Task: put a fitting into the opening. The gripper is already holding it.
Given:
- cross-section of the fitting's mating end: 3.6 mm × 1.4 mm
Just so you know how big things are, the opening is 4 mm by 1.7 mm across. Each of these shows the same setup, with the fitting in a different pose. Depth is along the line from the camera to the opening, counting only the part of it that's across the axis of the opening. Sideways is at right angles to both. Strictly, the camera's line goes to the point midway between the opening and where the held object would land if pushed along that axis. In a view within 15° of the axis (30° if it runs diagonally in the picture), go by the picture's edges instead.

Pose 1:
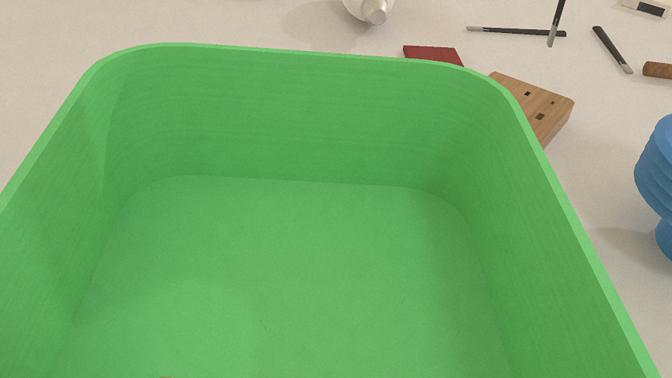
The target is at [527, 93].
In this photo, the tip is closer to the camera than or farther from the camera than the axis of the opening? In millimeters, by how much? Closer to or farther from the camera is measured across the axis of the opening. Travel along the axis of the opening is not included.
Closer, 0.7 mm
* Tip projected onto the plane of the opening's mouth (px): [532, 95]
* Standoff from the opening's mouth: 22.4 mm

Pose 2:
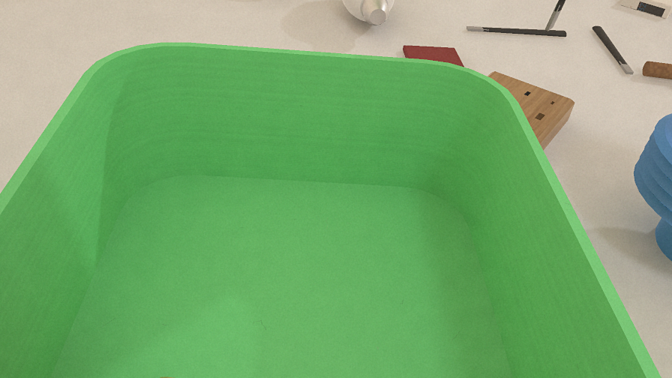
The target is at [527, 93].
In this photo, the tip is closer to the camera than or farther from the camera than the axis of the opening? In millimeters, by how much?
Closer, 2.1 mm
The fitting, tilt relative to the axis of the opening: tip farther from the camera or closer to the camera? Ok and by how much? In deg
Farther, 14 degrees
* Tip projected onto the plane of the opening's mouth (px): [526, 95]
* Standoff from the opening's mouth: 29.4 mm

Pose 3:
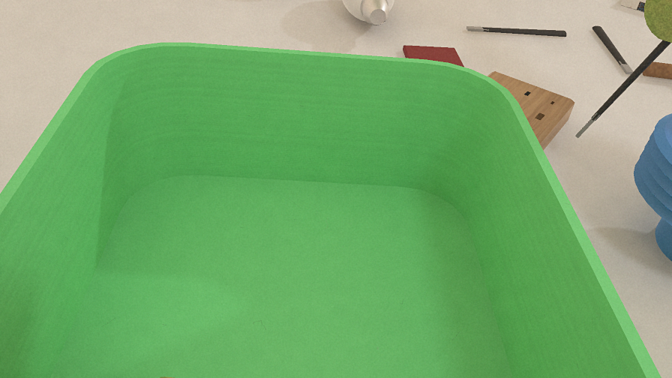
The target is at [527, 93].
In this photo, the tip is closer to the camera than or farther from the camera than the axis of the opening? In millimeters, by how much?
Closer, 25.1 mm
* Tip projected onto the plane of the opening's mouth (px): [576, 138]
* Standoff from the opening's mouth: 1.4 mm

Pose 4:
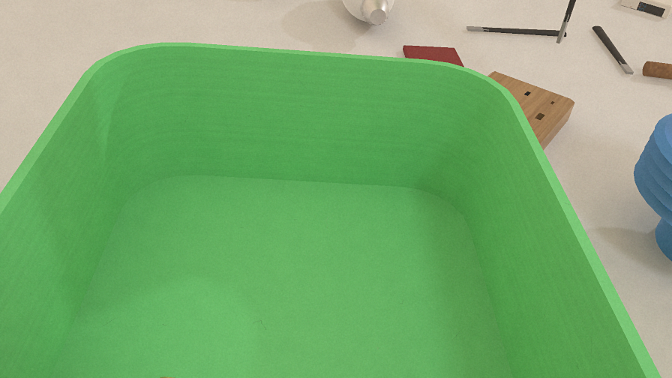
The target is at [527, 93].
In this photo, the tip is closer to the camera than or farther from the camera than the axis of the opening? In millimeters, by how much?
Farther, 3.1 mm
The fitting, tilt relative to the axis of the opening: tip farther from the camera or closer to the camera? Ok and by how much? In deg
Closer, 1 degree
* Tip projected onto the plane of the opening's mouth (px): [540, 93]
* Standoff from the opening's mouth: 23.2 mm

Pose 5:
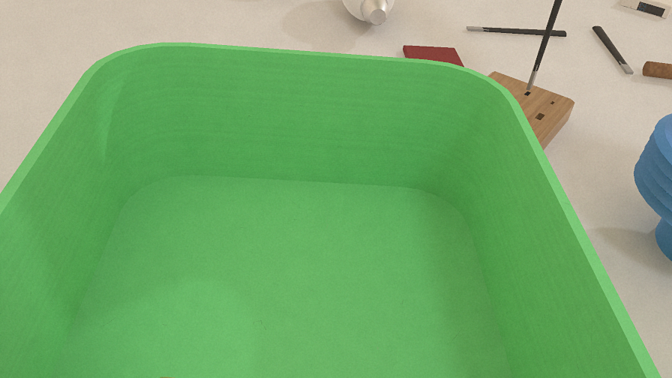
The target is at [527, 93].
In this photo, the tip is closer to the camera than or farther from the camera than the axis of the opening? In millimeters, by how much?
0.0 mm
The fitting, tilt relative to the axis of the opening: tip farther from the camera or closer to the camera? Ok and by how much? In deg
0 degrees
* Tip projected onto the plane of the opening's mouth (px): [527, 93]
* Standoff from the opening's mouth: 2.3 mm

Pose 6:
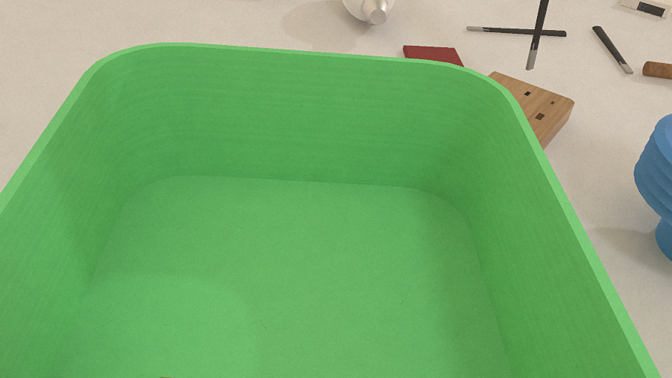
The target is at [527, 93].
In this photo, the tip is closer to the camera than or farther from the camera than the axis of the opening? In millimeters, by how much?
Farther, 4.3 mm
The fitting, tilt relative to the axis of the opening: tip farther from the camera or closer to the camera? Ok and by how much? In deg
Closer, 3 degrees
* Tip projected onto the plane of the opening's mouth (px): [523, 87]
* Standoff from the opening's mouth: 8.7 mm

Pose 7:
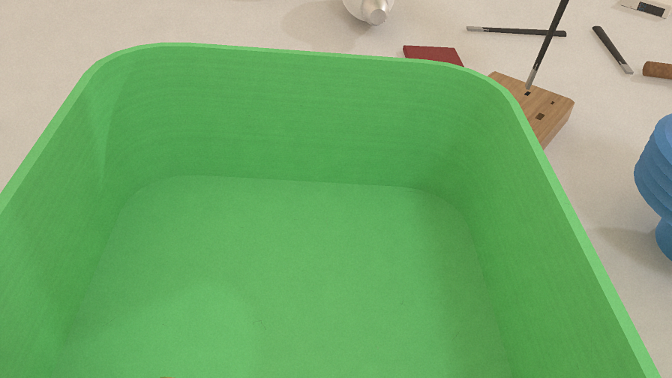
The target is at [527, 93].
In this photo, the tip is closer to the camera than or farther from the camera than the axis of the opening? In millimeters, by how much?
Closer, 2.9 mm
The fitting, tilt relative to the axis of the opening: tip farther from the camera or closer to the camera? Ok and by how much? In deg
Closer, 3 degrees
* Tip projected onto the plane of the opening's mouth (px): [524, 96]
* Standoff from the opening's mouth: 3.9 mm

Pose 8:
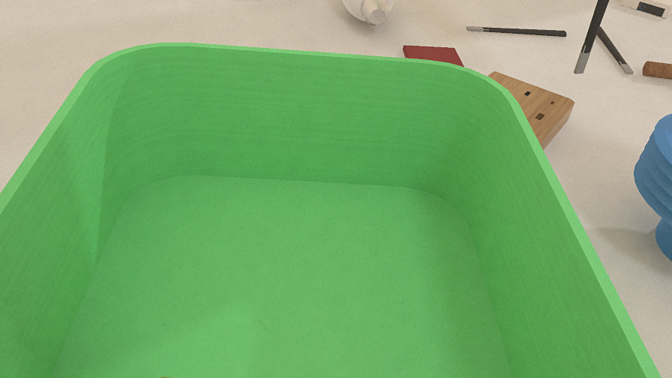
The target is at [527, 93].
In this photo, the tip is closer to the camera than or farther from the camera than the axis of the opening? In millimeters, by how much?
Closer, 4.5 mm
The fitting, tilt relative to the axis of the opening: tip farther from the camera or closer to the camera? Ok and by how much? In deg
Closer, 1 degree
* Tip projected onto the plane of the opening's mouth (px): [564, 109]
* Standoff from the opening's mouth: 16.2 mm
